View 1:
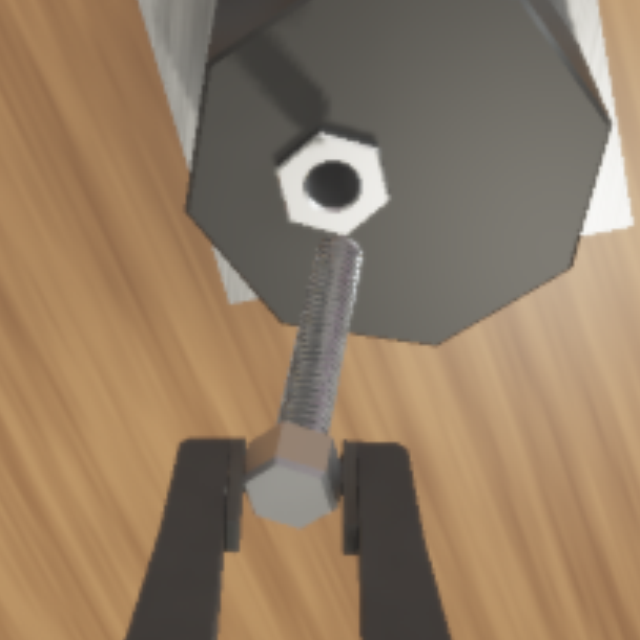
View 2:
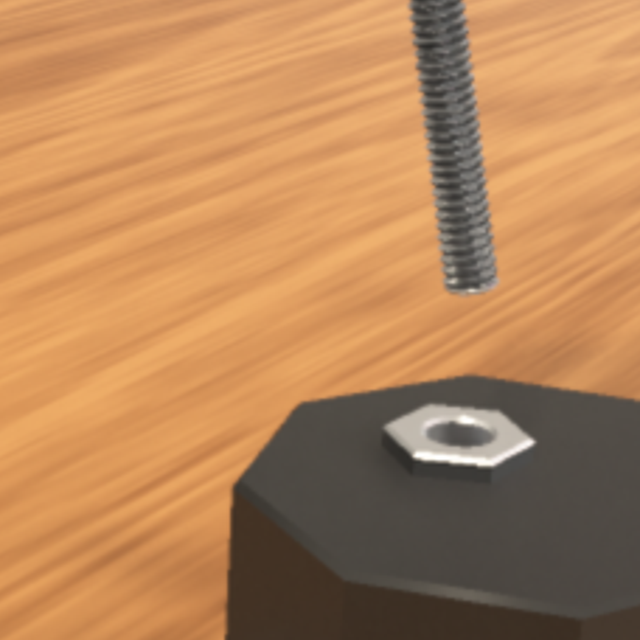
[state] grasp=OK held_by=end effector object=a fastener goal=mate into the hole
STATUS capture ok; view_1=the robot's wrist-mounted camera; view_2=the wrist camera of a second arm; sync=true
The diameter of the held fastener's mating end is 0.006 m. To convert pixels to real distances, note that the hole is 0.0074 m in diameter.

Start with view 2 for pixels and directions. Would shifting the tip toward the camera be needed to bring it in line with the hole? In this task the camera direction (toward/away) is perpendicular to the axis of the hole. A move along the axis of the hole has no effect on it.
No
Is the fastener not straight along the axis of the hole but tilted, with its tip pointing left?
No
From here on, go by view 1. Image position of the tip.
(339, 252)
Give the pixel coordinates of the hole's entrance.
(332, 186)
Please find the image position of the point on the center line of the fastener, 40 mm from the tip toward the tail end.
(290, 483)
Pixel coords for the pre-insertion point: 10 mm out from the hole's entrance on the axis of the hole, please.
(333, 221)
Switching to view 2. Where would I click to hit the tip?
(471, 286)
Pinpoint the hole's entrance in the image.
(459, 431)
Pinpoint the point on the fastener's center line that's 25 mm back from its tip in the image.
(442, 53)
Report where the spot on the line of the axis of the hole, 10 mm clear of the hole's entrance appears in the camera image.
(466, 345)
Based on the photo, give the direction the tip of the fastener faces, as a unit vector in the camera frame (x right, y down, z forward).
[0.09, 0.92, 0.37]
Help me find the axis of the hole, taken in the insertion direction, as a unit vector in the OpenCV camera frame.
[-0.11, 0.92, 0.37]
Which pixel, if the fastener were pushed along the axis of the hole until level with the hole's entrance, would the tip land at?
(459, 435)
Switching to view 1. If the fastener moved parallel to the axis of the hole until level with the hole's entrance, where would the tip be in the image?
(338, 190)
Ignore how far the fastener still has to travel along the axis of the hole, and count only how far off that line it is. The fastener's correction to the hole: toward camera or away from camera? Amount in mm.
Toward camera, 0.7 mm.
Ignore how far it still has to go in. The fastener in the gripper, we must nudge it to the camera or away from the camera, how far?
To the camera, 0.7 mm.
